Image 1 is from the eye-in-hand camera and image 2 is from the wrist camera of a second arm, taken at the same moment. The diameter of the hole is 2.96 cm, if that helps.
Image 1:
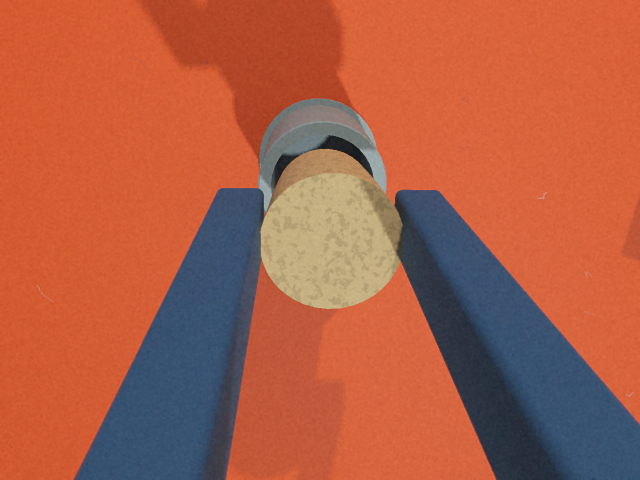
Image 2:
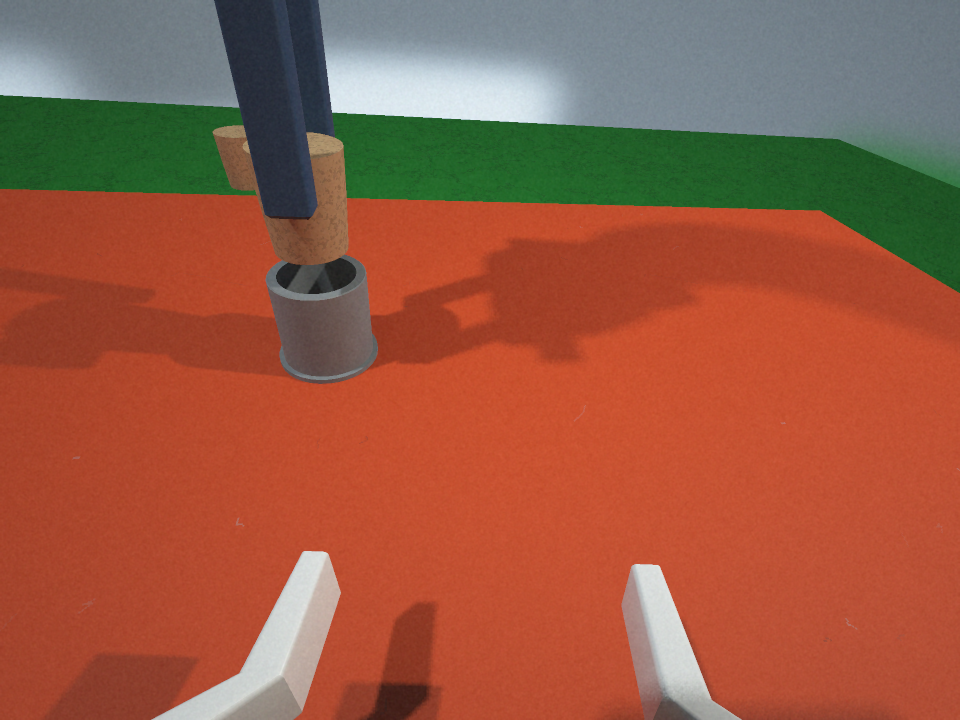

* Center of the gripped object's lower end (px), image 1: x=324, y=197
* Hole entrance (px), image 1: x=322, y=186
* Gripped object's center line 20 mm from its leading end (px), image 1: x=328, y=220
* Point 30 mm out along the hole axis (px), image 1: x=327, y=218
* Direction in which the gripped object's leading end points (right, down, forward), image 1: [-0.04, -0.34, 0.94]
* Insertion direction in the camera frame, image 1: [-0.04, -0.34, 0.94]
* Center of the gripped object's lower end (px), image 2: x=312, y=247
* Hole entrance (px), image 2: x=317, y=273
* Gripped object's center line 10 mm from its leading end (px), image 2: x=307, y=222
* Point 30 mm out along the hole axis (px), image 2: x=304, y=196
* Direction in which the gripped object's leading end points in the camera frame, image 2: [-0.07, 0.76, 0.64]
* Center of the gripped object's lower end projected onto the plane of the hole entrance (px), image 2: x=316, y=273
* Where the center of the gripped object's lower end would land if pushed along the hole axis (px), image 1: x=322, y=186
